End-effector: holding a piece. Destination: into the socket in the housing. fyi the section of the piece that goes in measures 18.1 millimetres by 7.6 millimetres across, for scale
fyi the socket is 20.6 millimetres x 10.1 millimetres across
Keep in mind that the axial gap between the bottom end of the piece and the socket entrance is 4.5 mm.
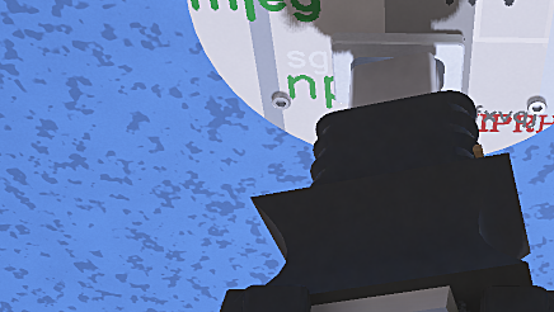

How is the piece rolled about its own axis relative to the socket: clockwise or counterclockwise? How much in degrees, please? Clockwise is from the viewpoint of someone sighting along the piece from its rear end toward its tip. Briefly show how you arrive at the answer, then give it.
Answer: Across its tip, its midline runs from (356, 79) to (434, 63)
Matched to the socket, that would run from (354, 71) to (435, 71)
So it's rolled about 14° counterclockwise
Answer: Counterclockwise, 14 deg
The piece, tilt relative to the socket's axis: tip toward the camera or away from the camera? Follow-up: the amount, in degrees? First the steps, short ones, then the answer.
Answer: Tip at (395, 71)
50 mm back along its center line: (395, 270)
If it were straight, that would be at (386, 275)
The difference has a component of 4.9 px toward the camera
At about 3.69 px/mm, that's 4.9 / 3.69 = 1.3 mm
Its rear end leans asin(1.3 / 50) = 1° that way, so its tip points away from the camera
Answer: Away, 1 deg
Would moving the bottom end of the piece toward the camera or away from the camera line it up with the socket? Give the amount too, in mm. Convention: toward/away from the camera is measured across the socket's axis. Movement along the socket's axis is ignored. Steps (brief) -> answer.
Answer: Tip at (395, 71), socket at (397, 75)
Gap along the axis ≈ 4.5 mm
Pushed straight in, it lands at (395, 58)
Its miss has a component of 16.9 px toward the camera
Scale that way ≈ 3.5 px/mm
Offset = 16.9 / 3.5 = 4.8 mm
Answer: Away, 4.8 mm
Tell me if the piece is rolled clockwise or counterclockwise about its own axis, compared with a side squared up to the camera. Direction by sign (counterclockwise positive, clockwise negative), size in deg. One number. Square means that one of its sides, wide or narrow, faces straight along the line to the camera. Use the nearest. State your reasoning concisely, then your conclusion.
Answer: Across its tip, its midline runs from (356, 79) to (434, 63)
Square to the camera, that would run from (354, 71) to (435, 71)
So it's rolled about 14° counterclockwise
Answer: 14
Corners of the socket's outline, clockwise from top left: (350, 56), (445, 58), (443, 93), (351, 91)
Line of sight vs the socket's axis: 41 deg
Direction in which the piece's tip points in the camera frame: [0.01, -0.62, 0.78]
